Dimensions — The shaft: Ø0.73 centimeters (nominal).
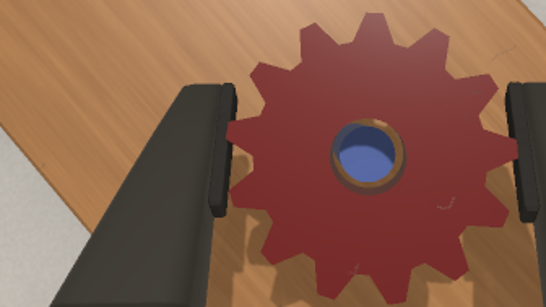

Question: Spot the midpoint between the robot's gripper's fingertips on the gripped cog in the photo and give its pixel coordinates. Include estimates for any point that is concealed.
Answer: [368, 89]
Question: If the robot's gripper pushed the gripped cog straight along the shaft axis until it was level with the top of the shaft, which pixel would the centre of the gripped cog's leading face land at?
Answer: [367, 152]
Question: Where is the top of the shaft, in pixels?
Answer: [367, 154]
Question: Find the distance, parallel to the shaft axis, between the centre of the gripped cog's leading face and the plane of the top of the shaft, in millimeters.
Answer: Can't tell exactly when looking along the axis: probably 0 to 4 mm. A look from the side would help.
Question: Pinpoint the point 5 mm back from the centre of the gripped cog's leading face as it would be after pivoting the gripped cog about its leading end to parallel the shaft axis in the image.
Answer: [370, 154]
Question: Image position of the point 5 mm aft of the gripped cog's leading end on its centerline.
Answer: [367, 154]
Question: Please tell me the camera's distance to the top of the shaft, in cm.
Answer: 11.2 cm
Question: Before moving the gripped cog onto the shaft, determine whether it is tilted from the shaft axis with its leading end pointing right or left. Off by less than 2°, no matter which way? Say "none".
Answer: right
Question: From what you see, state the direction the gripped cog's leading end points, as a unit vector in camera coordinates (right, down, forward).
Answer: [0.14, 0.08, 0.99]
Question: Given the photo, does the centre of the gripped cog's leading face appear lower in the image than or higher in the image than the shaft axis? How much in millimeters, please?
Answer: higher, 0.3 mm
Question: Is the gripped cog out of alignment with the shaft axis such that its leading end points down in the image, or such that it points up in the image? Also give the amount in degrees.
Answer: 0°
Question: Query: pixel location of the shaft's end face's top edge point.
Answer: [367, 126]
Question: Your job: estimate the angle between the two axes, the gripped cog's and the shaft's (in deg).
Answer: 4°
